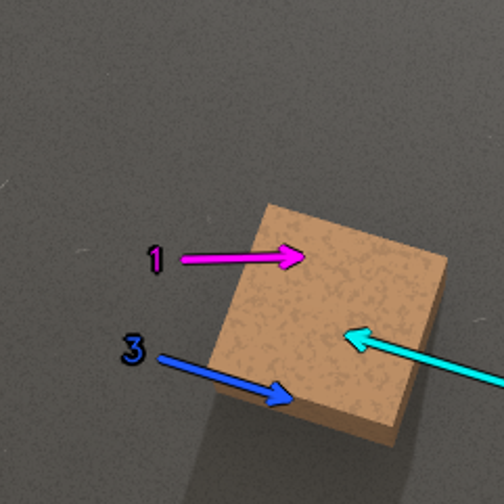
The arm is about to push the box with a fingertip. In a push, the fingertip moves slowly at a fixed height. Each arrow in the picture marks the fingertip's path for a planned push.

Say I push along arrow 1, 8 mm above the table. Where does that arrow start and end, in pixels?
From (184, 259) to (299, 256)

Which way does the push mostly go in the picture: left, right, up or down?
right

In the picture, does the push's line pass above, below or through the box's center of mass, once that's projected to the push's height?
Above it

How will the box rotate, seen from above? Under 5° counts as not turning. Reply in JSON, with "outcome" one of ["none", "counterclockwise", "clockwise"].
{"outcome": "clockwise"}
